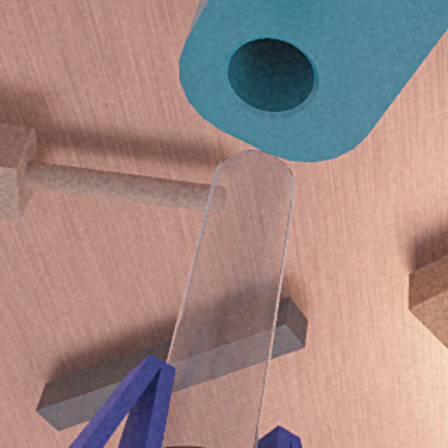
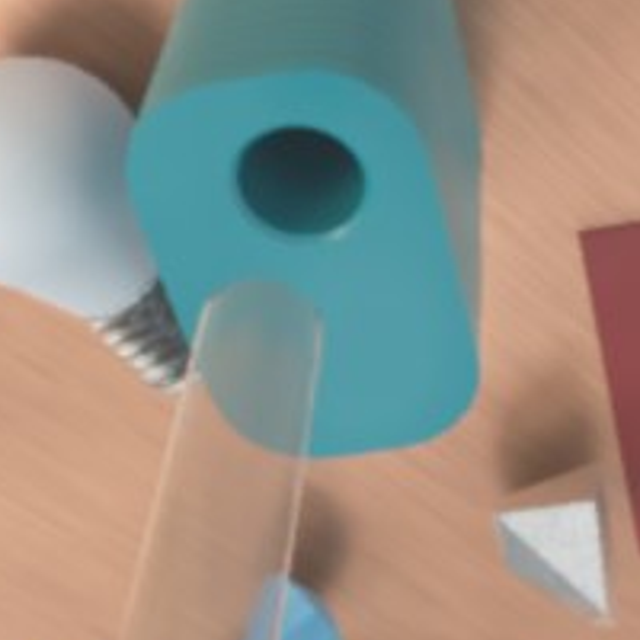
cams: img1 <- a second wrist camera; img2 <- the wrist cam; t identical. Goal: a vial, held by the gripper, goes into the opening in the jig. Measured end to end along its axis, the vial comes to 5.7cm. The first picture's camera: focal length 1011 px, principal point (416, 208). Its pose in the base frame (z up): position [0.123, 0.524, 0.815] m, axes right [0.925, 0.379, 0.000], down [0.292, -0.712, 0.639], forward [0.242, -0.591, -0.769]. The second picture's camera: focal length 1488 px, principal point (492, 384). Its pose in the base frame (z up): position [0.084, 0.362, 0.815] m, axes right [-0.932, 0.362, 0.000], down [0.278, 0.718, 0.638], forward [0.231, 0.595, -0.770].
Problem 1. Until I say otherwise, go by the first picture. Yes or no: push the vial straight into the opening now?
Yes. It's lined up and straight, so push it straight in.
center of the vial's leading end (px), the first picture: (255, 179)
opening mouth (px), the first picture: (270, 78)
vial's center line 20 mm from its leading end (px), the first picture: (236, 277)
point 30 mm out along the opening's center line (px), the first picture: (246, 196)
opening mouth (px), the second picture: (300, 186)
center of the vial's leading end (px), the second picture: (263, 323)
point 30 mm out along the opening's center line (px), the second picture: (268, 359)
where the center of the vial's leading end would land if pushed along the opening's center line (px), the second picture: (290, 183)
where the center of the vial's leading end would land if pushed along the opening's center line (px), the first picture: (274, 83)
